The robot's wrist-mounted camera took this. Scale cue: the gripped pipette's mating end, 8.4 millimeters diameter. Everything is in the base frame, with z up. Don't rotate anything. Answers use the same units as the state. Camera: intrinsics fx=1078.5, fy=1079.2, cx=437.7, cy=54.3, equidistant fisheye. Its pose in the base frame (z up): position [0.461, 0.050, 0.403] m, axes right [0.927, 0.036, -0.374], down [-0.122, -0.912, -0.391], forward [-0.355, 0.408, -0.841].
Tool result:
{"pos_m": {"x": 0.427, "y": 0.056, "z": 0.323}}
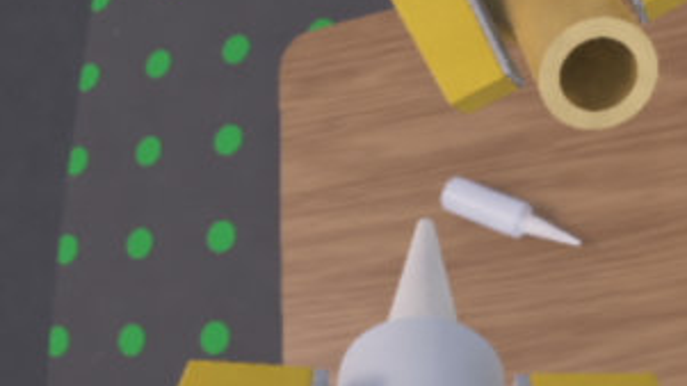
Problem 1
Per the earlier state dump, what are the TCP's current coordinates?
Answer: {"x": 0.427, "y": 0.056, "z": 0.323}
